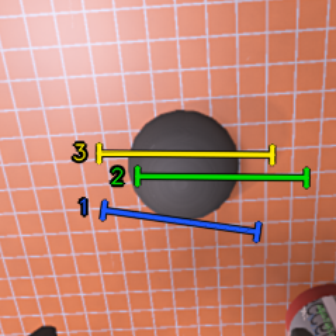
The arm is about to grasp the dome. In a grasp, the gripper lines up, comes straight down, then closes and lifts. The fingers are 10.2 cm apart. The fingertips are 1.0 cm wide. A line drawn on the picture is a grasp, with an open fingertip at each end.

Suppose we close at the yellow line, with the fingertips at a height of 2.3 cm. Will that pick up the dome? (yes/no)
no
